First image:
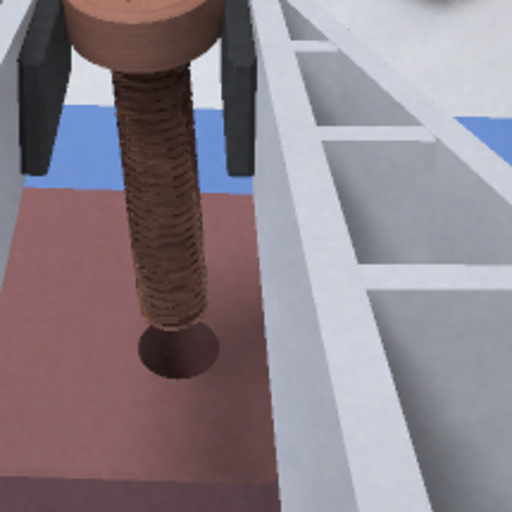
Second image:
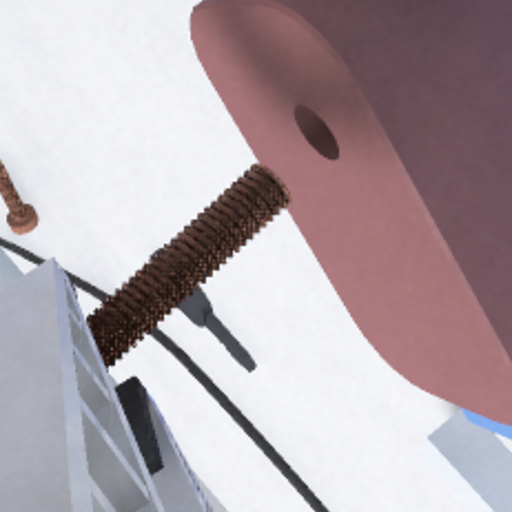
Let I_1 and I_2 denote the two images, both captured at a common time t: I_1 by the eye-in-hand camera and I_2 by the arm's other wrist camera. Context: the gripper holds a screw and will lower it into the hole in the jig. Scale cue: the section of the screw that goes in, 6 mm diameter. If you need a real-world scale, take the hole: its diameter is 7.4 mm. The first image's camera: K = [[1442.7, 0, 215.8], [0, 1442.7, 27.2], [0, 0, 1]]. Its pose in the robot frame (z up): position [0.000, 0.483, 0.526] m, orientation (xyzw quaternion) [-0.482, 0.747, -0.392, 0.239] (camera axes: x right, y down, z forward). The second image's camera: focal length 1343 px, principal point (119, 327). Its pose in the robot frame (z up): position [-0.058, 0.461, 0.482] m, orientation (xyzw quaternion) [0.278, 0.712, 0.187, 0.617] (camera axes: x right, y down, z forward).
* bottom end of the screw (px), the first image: (173, 306)
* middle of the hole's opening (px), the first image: (178, 347)
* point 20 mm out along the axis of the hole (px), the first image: (180, 179)
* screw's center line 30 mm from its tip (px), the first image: (146, 23)
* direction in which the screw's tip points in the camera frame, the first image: [0.05, 0.80, 0.60]
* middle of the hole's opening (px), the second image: (316, 133)
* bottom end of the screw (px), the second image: (272, 183)
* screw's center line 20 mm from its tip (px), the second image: (136, 308)
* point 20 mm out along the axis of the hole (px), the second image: (175, 242)
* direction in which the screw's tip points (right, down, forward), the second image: [0.73, -0.67, 0.17]
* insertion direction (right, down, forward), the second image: [0.77, -0.61, 0.17]
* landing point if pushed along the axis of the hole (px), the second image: (331, 137)
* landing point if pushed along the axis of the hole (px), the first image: (173, 372)
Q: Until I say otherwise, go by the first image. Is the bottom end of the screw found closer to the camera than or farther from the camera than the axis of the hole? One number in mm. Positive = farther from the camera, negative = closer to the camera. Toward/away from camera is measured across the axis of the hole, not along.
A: -2.9
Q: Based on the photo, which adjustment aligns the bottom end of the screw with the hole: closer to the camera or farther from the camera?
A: farther
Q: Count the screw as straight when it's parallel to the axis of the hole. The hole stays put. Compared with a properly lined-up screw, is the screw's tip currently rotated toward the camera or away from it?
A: The tip is rotated 2° away from the camera.
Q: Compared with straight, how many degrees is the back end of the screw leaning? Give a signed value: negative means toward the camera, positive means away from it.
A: -2°
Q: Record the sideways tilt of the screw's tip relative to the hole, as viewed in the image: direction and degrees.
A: Right, 4°
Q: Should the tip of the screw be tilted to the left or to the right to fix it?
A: The tip should be tilted to the left.
